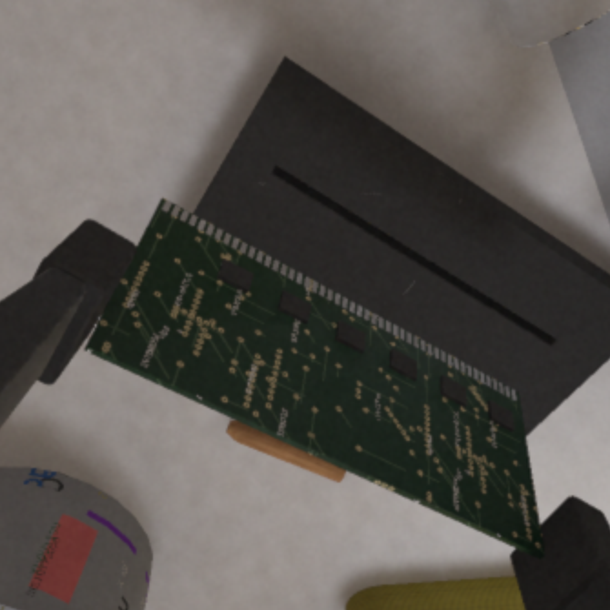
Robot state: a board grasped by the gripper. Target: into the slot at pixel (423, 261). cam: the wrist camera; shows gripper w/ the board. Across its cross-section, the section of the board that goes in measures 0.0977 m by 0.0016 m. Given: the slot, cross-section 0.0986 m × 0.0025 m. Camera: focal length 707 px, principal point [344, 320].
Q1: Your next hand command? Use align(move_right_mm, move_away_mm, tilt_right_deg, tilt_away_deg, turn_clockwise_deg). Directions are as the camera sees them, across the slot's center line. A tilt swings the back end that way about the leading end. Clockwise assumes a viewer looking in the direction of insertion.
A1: align(17.9, 10.7, 3, -8, 0)
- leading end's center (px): [355, 305]
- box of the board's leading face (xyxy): [170, 202, 511, 391]
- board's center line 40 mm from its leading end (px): [342, 439]
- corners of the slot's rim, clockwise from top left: [281, 169], [552, 337], [547, 342], [276, 176]
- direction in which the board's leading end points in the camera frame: [0.07, -0.65, 0.76]
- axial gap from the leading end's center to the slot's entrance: 39.5 mm
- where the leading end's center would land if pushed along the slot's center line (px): [357, 231]
